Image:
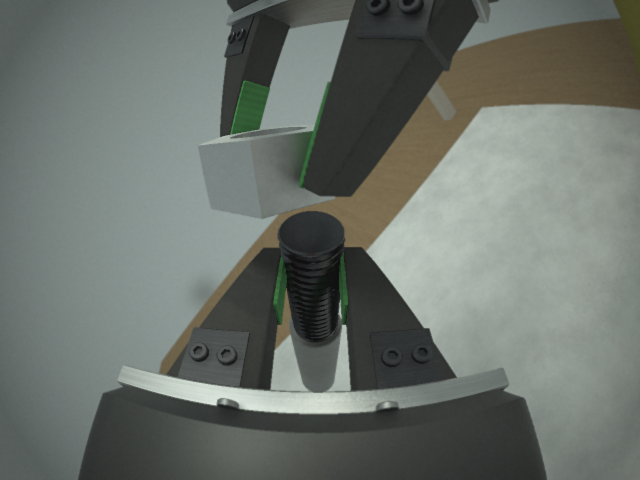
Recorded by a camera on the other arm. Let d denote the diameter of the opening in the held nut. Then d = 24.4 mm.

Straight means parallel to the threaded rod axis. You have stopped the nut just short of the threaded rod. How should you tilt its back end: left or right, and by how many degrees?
Right, 2°
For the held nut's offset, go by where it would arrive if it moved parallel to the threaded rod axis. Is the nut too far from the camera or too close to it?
Too far from the camera, by 7.6 mm.
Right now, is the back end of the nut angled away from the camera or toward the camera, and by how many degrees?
Away from the camera, 15 degrees
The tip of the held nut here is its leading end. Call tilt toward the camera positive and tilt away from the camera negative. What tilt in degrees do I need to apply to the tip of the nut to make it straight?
-15°
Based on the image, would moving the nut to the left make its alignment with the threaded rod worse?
Yes
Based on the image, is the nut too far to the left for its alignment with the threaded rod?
Yes
